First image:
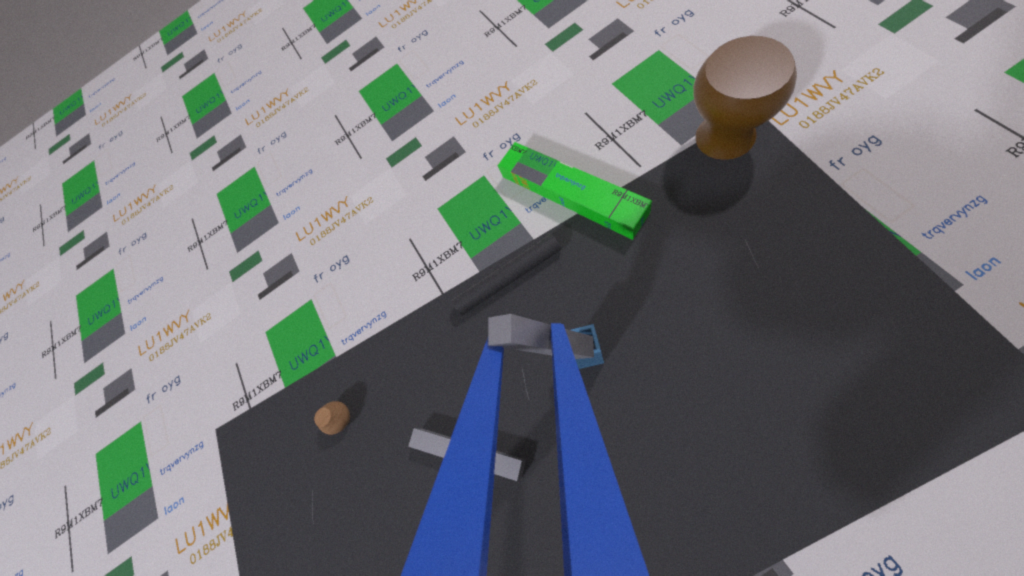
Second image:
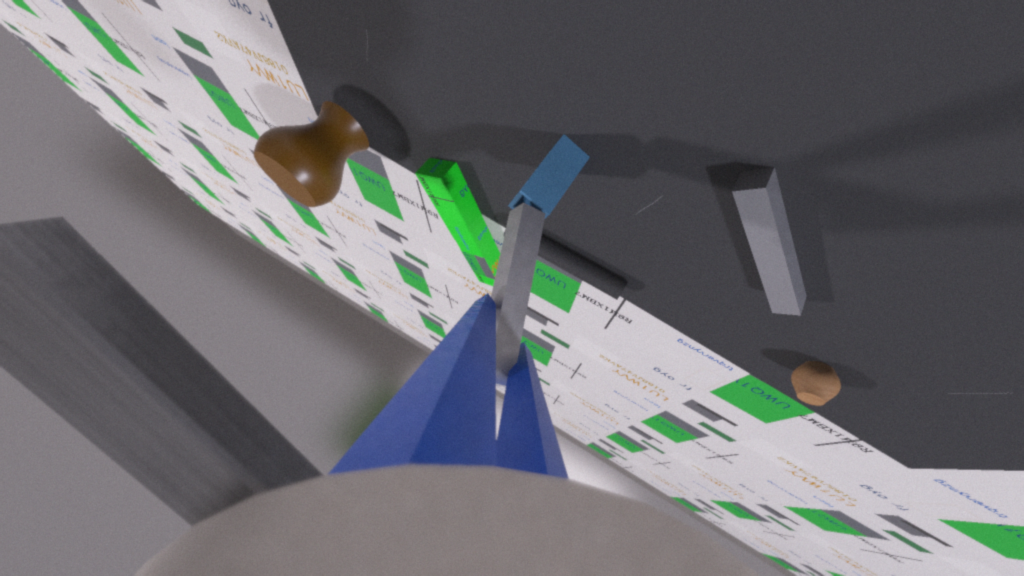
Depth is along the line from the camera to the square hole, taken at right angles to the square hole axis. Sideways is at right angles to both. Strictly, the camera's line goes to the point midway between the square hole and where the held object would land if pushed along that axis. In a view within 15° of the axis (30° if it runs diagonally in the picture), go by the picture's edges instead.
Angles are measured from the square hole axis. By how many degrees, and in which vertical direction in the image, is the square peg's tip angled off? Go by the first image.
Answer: 4° up

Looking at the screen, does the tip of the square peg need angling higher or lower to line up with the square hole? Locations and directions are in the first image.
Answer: Lower

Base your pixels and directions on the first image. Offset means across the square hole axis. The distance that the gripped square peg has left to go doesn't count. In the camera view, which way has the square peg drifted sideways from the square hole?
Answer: To the right

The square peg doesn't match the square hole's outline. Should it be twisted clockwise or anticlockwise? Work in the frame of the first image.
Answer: anticlockwise

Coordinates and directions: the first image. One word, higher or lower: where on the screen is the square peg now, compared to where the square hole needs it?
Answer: lower

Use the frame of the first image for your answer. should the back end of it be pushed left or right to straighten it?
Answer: right

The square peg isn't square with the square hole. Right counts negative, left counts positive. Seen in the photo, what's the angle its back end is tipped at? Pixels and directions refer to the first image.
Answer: 22°
